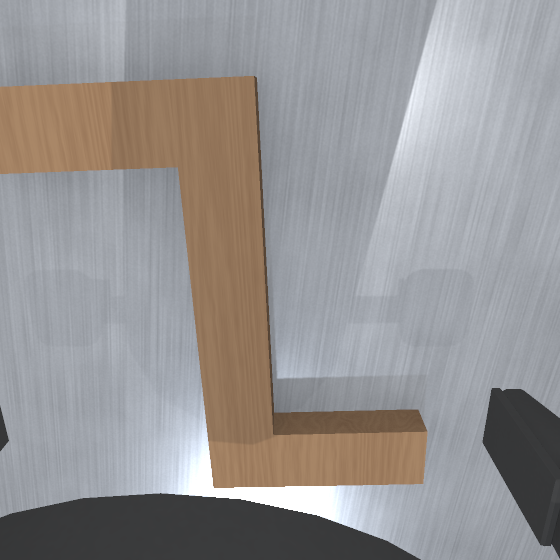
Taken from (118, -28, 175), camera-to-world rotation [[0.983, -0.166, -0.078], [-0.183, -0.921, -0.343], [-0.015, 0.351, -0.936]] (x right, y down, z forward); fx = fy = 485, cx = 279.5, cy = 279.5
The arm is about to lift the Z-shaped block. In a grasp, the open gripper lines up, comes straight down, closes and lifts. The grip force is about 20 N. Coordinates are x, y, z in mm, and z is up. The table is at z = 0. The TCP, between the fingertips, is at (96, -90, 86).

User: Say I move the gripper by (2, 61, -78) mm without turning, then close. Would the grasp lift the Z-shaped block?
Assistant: No

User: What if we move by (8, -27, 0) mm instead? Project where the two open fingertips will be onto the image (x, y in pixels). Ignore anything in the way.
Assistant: (77, 503) and (524, 505)

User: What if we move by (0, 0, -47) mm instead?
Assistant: (86, 322) and (427, 321)
